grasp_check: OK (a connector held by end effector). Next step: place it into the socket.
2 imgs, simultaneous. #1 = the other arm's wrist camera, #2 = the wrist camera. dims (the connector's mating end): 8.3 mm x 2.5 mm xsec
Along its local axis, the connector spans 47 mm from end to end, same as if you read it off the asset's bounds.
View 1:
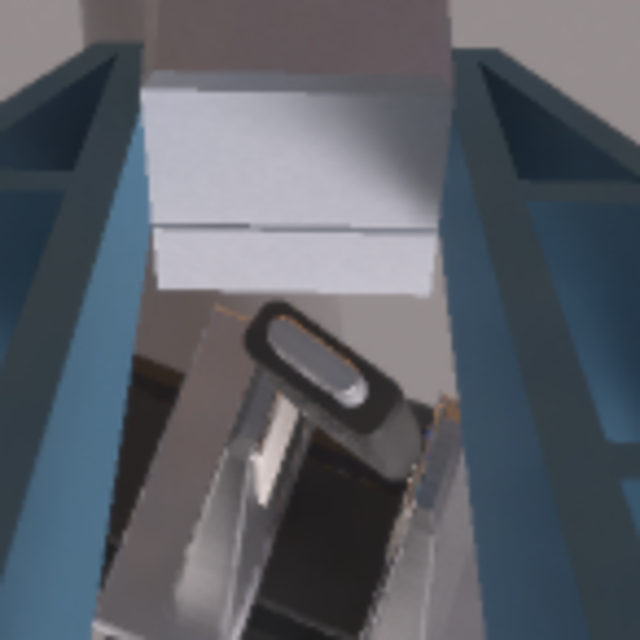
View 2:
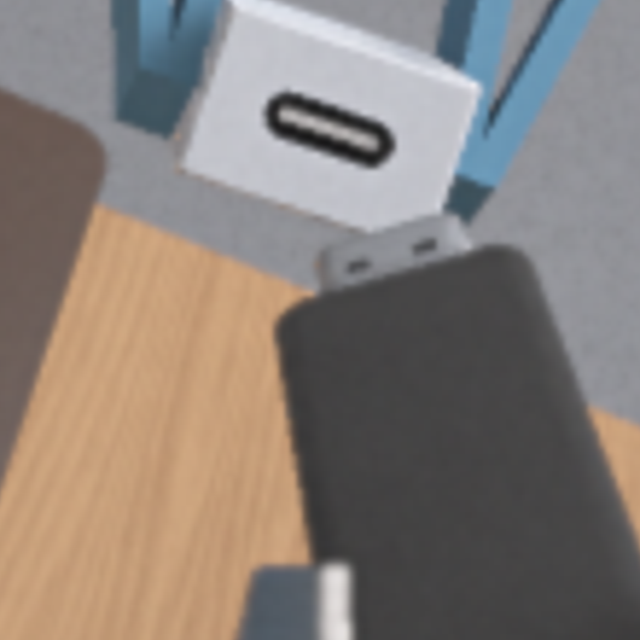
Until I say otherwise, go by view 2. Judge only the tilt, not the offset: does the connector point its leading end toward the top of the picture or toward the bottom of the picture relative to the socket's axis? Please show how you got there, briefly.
Leading end at (389, 245)
30 mm back along its center line: (483, 597)
If it were straight, that would be at (483, 369)
The difference has a component of 238.1 px toward the bottom of the picture
At about 24.29 px/mm, that's 238.1 / 24.29 = 9.8 mm
Its tail end leans asin(9.8 / 30) = 19° that way, so its leading end points toward the top of the picture
=> Up
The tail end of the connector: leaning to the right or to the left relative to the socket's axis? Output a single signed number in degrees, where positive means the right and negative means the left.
1
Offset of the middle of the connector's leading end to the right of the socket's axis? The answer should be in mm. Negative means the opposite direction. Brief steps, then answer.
Leading end at (389, 245), socket at (329, 129)
Gap along the axis ≈ 25.7 mm
Pushed straight in, it lands at (337, 177)
Its miss has a component of 8.2 px to the right
Scale that way ≈ 15.28 px/mm
Offset = 8.2 / 15.28 = 0.5 mm
=> 0.5
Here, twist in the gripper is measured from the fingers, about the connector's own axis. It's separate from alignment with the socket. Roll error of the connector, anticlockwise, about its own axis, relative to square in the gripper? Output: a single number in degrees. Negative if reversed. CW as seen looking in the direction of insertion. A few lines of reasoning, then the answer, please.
Across its leading end, its midline runs from (316, 266) to (461, 224)
Square in the fingers, that would run from (313, 248) to (463, 242)
So it's rolled about 15° anticlockwise
=> 15
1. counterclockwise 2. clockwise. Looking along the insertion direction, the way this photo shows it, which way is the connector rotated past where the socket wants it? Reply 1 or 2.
1
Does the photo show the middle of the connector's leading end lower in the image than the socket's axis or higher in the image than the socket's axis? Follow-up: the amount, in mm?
3.1 mm lower
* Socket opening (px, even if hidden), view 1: (295, 214)
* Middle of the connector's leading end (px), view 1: (312, 354)
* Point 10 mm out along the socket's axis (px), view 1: (293, 287)
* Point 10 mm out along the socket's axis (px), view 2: (346, 150)
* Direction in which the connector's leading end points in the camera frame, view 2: [-0.09, -0.28, 0.96]
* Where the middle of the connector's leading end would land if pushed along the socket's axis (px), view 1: (318, 178)
